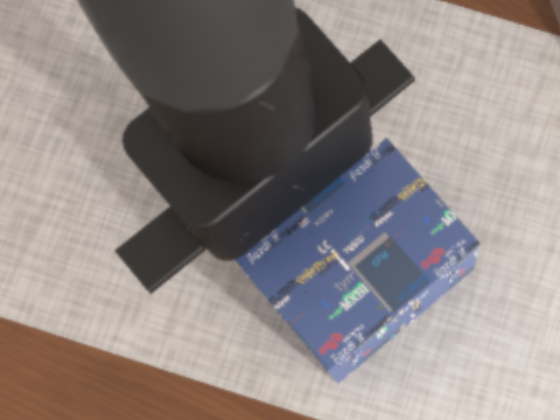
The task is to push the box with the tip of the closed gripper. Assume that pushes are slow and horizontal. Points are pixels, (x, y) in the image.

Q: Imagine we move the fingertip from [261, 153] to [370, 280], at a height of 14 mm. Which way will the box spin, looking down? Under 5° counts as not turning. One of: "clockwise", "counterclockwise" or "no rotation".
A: no rotation
